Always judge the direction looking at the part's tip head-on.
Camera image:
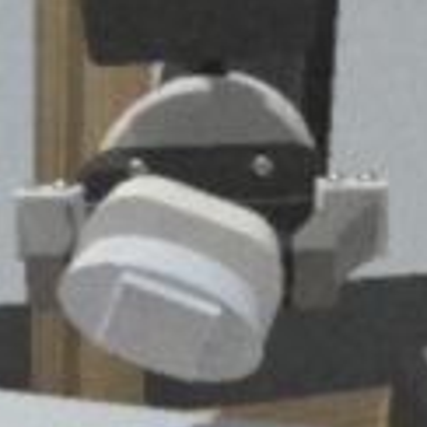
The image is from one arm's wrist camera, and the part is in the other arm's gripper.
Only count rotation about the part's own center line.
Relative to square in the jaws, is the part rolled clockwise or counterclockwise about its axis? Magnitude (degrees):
Clockwise, 22°
